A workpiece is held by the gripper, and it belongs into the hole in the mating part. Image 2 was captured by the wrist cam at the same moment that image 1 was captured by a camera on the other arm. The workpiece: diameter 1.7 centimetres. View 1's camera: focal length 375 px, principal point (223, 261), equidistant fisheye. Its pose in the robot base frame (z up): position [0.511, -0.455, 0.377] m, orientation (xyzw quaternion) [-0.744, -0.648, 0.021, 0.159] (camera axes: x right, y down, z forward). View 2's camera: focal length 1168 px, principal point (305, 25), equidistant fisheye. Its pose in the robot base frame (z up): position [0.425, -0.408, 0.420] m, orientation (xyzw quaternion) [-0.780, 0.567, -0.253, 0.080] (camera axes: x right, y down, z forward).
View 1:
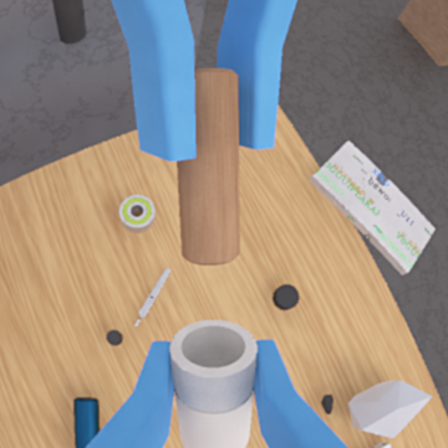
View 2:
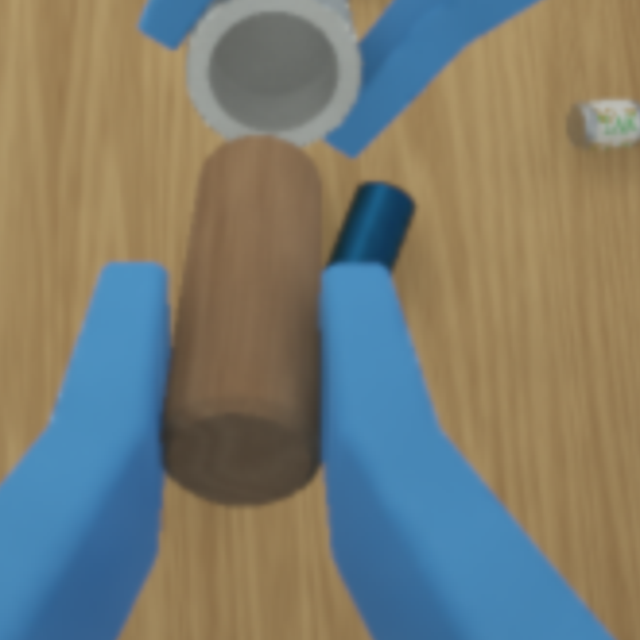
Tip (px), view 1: (210, 256)
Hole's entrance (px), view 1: (213, 345)
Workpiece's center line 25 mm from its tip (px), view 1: (208, 171)
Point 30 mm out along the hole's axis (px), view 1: (212, 265)
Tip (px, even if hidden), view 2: (260, 182)
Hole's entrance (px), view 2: (273, 73)
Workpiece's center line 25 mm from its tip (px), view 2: (251, 295)
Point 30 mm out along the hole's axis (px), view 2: (277, 153)
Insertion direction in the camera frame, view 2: [-0.04, -0.33, 0.94]
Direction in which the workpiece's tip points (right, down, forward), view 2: [0.01, -0.43, 0.90]
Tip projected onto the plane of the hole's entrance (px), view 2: (258, 97)
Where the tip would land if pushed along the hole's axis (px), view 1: (212, 336)

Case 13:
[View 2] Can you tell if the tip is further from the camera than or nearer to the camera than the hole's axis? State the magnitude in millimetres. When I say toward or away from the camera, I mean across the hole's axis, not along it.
4 mm further

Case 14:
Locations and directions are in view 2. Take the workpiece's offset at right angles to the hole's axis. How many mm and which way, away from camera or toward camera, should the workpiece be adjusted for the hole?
4 mm toward the camera.

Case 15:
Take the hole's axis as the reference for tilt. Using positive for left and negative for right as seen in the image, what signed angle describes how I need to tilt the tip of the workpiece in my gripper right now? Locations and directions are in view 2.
3.0°

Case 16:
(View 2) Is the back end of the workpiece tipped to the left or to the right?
left

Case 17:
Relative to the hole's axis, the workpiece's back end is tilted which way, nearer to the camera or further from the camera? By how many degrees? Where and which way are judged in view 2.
6.4° further

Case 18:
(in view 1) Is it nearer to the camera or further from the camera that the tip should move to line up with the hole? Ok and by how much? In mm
5 mm nearer

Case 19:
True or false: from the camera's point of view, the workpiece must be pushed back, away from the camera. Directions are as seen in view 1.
False
